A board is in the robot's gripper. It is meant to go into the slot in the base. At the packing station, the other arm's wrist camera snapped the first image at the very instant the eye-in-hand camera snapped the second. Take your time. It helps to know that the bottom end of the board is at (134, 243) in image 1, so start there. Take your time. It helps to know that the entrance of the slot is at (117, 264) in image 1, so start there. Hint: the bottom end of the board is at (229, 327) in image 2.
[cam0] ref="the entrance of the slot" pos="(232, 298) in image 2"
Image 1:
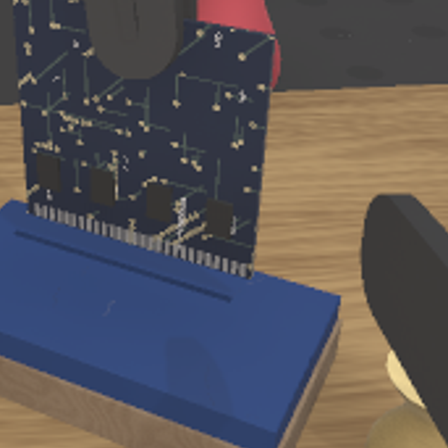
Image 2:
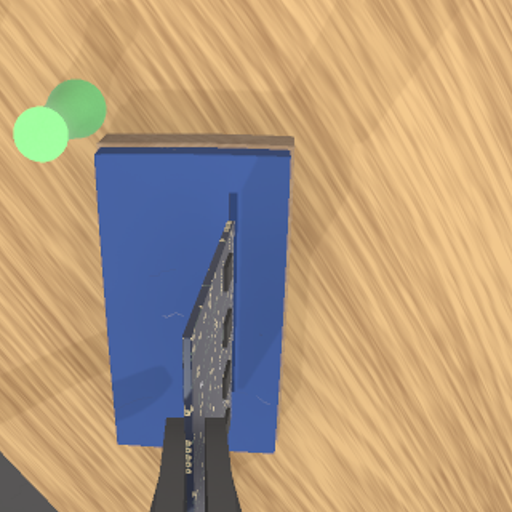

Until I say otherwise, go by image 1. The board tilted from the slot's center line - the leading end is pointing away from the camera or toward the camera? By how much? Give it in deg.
away, 3 degrees
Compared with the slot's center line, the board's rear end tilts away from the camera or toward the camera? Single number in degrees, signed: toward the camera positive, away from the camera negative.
+3
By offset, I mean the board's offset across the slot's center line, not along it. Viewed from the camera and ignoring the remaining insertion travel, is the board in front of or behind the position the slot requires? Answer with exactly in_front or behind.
in_front
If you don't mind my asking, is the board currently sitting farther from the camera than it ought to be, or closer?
closer
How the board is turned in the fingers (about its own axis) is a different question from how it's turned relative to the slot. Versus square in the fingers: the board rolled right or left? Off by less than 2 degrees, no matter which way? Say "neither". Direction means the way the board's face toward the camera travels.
neither
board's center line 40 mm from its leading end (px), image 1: (135, 91)
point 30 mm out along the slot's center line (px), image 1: (120, 154)
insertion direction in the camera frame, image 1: [0.01, 0.86, 0.51]
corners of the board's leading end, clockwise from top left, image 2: (227, 223), (234, 223), (230, 416), (225, 416)
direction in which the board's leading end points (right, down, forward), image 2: [0.17, -0.56, 0.81]
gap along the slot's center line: 7.5 mm
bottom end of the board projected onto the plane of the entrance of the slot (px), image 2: (231, 313)
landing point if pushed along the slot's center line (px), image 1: (133, 269)
